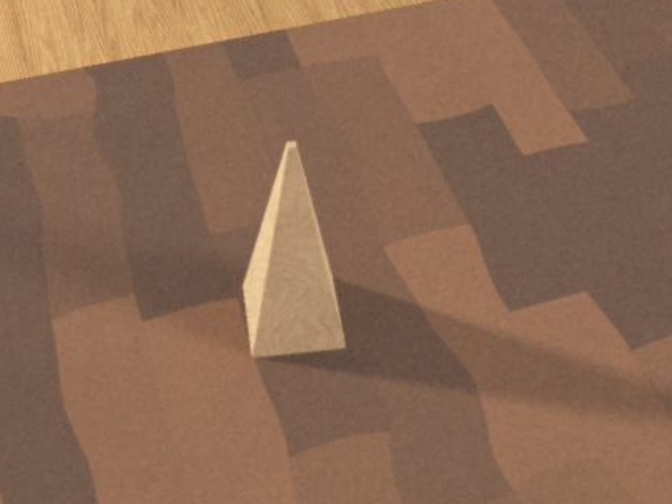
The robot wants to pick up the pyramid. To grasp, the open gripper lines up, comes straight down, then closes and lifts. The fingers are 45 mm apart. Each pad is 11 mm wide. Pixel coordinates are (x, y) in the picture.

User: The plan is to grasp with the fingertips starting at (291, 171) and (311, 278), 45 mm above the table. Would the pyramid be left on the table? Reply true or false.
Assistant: false
